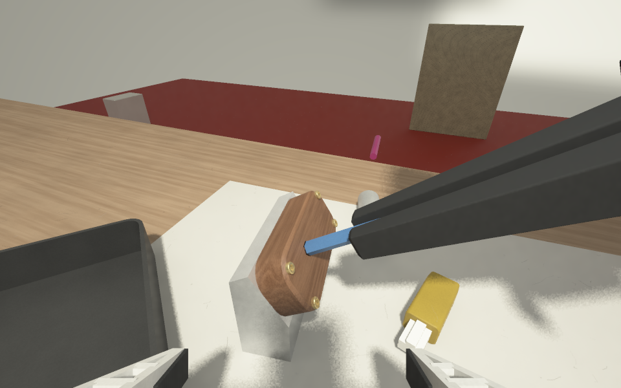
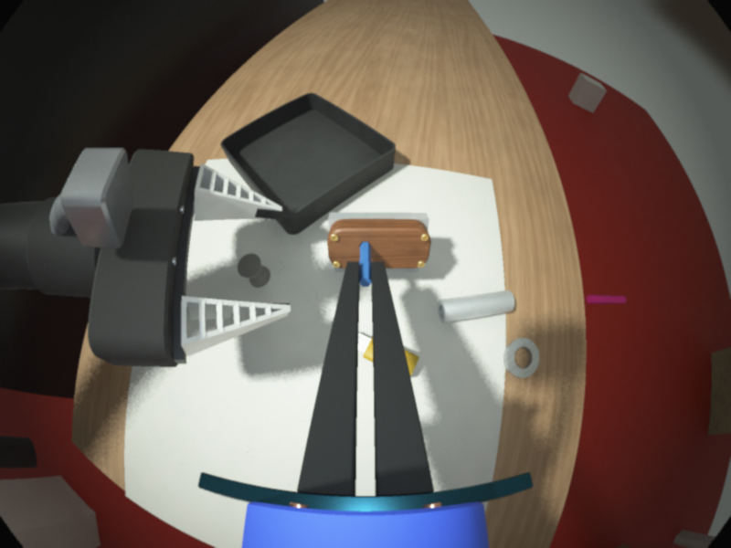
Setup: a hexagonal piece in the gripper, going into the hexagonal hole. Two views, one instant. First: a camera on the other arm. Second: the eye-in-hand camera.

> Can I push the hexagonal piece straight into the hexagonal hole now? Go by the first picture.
Yes. It's lined up and straight, so slide it straight in.
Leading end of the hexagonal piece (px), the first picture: (308, 248)
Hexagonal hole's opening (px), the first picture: (307, 248)
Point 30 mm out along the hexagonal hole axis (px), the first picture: (365, 231)
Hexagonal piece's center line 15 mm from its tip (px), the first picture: (335, 240)
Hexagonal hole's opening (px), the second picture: (365, 245)
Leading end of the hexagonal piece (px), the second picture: (365, 246)
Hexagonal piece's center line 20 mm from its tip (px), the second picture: (365, 263)
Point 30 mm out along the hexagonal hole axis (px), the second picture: (365, 273)
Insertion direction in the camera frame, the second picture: [0.00, -0.62, 0.79]
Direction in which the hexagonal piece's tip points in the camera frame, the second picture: [0.00, -0.61, 0.79]
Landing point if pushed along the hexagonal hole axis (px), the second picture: (365, 245)
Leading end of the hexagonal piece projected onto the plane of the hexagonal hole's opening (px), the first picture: (308, 248)
